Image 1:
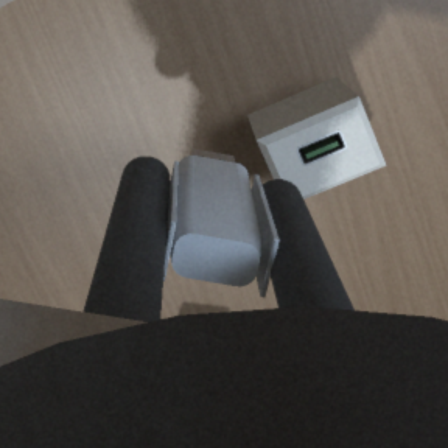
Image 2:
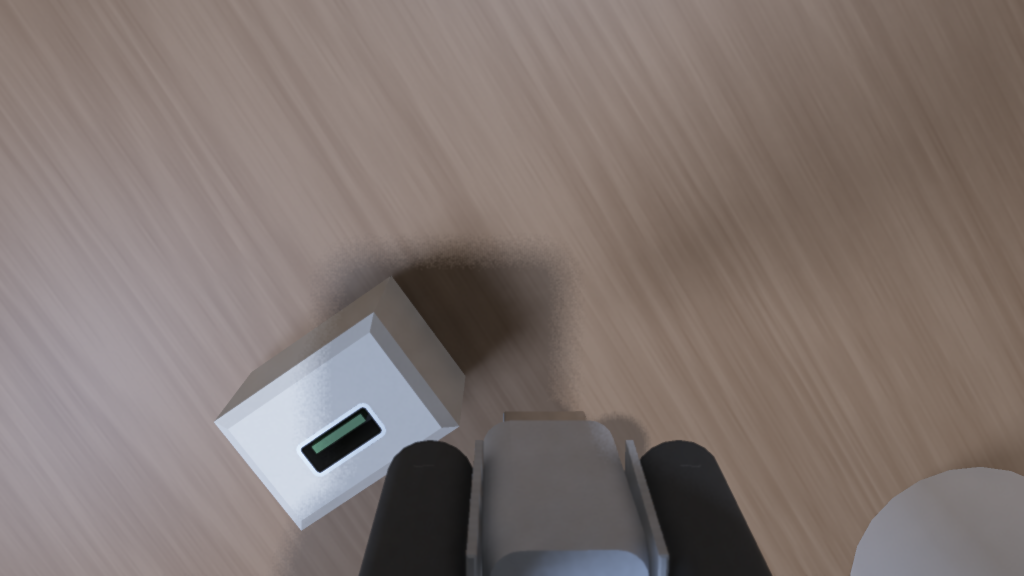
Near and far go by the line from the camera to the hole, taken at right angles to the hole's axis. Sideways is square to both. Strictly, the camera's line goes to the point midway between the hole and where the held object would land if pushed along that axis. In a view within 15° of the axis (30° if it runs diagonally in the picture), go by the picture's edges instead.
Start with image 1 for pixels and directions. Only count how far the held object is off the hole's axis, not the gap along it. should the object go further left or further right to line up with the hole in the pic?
further right

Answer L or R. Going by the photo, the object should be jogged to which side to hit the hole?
R

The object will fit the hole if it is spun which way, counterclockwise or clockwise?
counterclockwise

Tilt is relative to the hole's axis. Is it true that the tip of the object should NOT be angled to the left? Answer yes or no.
no

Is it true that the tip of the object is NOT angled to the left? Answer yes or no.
yes

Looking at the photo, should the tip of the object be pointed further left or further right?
It should be pointed further left.
